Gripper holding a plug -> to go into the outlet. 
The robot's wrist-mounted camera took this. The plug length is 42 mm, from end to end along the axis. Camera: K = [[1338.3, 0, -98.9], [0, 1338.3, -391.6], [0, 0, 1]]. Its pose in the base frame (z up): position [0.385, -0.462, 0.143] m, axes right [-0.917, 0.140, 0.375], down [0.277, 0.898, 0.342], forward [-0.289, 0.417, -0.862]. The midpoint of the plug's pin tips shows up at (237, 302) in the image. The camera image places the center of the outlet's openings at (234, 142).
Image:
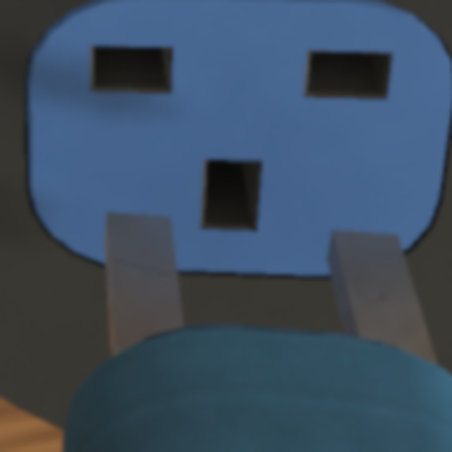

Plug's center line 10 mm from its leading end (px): (252, 392)
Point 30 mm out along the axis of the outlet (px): (282, 406)
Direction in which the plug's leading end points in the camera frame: [0.09, -0.39, 0.92]
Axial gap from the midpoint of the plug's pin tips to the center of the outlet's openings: 10.3 mm
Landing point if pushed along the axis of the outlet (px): (224, 220)
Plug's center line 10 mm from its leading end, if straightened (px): (252, 392)

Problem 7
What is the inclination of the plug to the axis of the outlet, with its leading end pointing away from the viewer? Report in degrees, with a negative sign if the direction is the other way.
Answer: 0

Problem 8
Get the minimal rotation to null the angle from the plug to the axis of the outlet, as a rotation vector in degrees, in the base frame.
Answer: [0, 0, 0]

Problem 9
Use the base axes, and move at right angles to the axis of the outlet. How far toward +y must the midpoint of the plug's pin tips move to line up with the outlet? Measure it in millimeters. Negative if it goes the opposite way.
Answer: -11.1

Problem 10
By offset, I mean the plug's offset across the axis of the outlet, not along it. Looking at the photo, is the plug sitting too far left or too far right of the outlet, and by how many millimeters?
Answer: Too far left, 2.4 mm

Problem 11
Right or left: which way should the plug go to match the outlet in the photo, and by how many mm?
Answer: Right, 2.4 mm

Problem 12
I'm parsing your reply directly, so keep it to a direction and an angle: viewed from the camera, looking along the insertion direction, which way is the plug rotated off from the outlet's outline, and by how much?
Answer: clockwise 3°

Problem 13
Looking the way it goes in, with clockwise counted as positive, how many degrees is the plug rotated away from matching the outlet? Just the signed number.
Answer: +3

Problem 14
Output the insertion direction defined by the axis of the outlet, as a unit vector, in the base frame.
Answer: [-0.45, 0.05, -0.89]

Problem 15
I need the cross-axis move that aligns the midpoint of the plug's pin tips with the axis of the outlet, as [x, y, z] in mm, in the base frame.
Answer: [-1.5, -11.1, 0.2]

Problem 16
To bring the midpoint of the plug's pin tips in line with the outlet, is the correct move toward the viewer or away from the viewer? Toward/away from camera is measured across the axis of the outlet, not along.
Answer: Toward

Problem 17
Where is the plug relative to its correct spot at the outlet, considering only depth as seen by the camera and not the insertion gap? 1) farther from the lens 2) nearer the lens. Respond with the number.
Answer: 1
